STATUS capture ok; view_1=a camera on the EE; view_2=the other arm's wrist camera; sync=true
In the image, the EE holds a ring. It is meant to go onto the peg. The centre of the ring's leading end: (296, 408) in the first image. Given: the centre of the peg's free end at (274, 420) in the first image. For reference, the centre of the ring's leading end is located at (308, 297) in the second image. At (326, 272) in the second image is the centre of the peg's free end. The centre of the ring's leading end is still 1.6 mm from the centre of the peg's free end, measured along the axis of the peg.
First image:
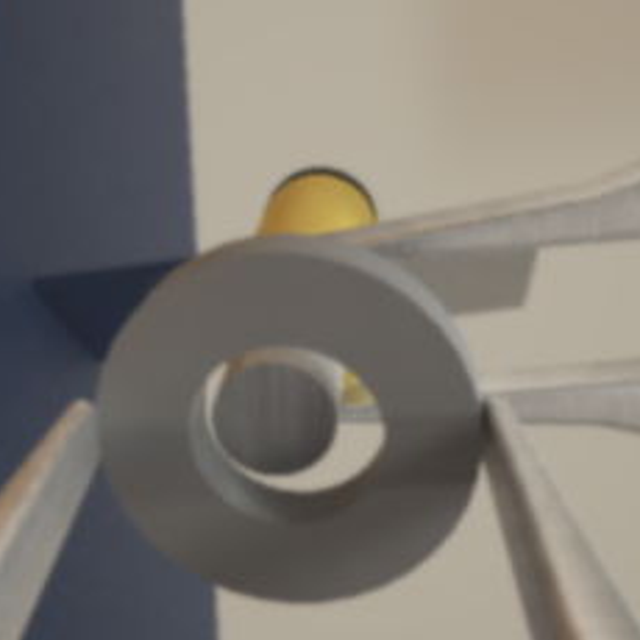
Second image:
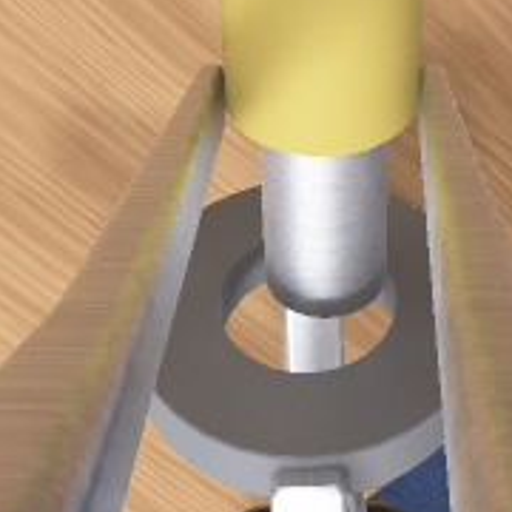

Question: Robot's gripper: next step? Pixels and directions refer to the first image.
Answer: Swing the ring's tail end 3.4° right, pivoting on its leading end. Move the ring 3.2 mm away from the camera. Then guide it straight on.
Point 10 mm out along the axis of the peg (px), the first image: (265, 457)
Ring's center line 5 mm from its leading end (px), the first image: (290, 426)
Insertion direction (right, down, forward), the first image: [0.02, -0.31, 0.95]
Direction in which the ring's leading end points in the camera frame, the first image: [0.08, -0.31, 0.95]
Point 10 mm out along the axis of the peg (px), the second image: (327, 324)
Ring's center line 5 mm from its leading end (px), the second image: (308, 322)
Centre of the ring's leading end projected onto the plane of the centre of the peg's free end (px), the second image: (307, 289)
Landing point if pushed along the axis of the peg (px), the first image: (297, 403)
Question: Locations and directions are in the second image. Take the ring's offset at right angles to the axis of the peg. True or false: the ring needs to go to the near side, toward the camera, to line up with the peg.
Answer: False
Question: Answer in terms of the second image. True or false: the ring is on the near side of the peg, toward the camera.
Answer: True
